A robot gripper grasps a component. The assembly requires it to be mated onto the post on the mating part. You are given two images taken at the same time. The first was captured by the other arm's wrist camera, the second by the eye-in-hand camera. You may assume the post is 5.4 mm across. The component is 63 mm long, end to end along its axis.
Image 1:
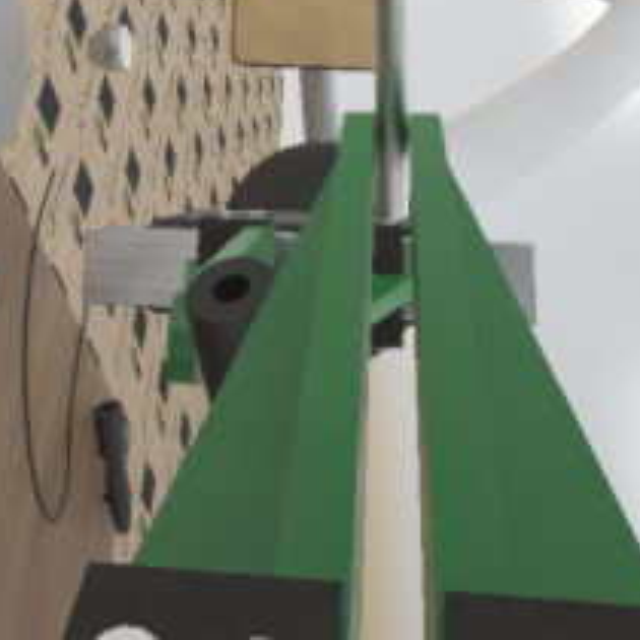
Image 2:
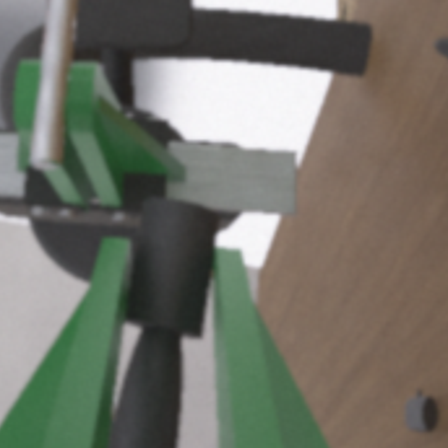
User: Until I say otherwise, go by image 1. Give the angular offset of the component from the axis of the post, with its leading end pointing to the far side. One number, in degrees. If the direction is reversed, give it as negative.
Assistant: +1

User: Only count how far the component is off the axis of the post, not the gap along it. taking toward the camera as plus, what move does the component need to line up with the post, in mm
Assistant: -14 mm

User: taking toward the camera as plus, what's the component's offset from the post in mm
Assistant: +14 mm
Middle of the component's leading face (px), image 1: (231, 288)
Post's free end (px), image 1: (392, 212)
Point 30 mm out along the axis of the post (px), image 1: (392, 355)
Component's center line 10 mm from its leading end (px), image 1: (242, 340)
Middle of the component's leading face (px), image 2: (182, 208)
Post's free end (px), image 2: (45, 166)
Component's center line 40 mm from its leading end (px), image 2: (144, 437)
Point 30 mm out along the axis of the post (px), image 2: (25, 345)
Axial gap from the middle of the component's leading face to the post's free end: 2 mm
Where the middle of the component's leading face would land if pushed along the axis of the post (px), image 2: (182, 197)
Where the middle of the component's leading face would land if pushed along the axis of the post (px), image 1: (230, 276)

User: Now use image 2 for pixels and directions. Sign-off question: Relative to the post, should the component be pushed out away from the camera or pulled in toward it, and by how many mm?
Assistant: In toward the camera, 14 mm

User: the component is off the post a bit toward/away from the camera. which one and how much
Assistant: away, 14 mm
